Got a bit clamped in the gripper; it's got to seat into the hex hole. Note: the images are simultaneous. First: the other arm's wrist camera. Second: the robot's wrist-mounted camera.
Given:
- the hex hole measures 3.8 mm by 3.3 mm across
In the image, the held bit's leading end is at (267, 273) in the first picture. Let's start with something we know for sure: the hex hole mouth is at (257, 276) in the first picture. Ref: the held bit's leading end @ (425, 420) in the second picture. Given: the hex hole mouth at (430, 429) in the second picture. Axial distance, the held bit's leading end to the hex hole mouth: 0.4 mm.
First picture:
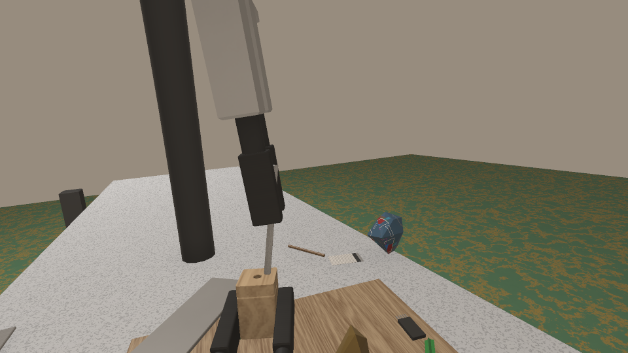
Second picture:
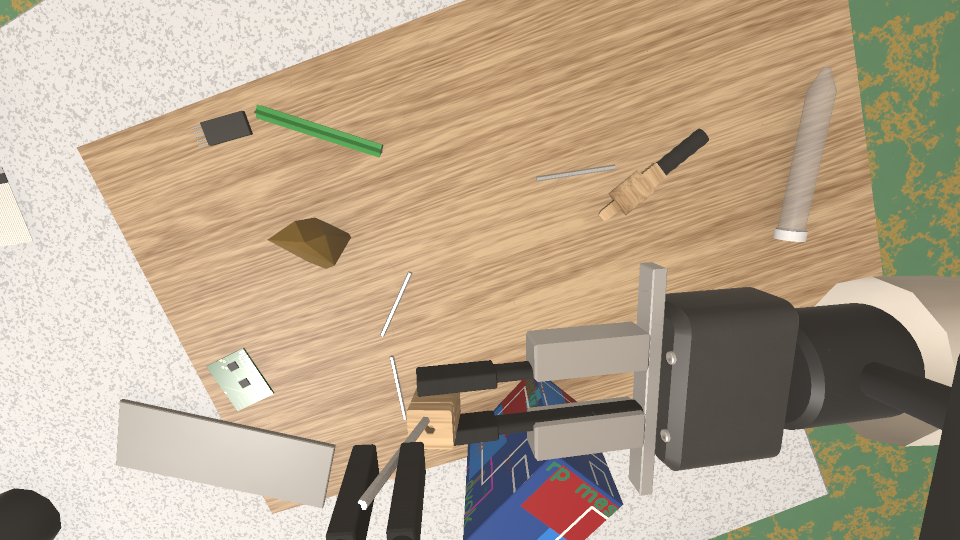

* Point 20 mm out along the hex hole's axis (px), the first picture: (254, 232)
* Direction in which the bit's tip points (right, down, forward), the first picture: [-0.07, 1.00, -0.02]
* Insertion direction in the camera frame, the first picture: [0.05, 0.99, 0.12]
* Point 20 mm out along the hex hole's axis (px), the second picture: (418, 466)
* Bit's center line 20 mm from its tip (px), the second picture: (404, 448)
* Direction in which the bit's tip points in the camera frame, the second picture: [0.22, -0.12, 0.97]
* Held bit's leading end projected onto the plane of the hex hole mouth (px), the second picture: (426, 419)
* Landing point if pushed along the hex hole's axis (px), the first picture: (267, 274)

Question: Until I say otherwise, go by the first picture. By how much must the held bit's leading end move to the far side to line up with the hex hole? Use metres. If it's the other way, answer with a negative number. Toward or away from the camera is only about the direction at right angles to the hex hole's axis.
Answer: 0.000

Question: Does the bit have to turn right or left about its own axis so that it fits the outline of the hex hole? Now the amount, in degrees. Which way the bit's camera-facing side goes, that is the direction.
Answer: Unclear from this view: probably between 3.0° left and 26.0° right. I'd look again from closer, or from another side.

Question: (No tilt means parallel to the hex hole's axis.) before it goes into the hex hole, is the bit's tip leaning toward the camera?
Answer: yes

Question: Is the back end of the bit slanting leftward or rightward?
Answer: It slants rightward.

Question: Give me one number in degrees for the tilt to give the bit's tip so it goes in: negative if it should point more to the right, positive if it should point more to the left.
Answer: -8.4°

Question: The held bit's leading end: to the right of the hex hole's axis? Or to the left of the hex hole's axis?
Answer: Right
